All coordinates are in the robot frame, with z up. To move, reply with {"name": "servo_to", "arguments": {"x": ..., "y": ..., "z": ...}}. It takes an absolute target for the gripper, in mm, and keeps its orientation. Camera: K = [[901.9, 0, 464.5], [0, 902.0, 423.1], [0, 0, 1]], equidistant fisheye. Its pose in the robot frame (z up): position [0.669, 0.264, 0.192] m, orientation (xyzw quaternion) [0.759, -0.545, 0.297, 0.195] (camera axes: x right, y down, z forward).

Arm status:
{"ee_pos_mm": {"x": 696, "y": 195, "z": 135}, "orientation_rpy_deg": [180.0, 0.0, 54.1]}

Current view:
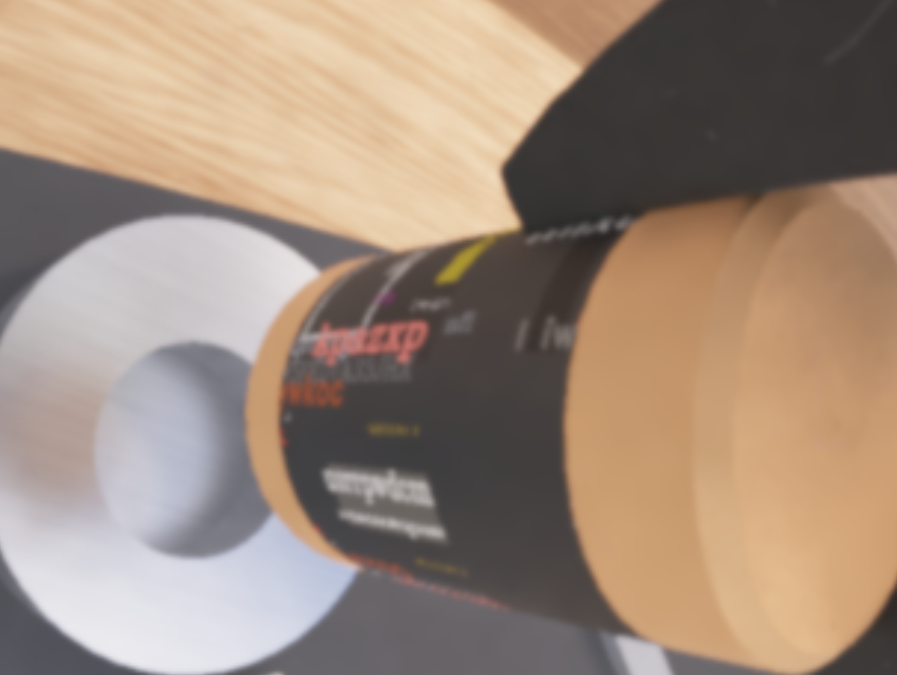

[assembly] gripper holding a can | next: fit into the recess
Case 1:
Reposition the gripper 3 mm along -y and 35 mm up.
{"name": "servo_to", "arguments": {"x": 696, "y": 192, "z": 170}}
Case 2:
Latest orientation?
[180.0, 0.0, 54.1]
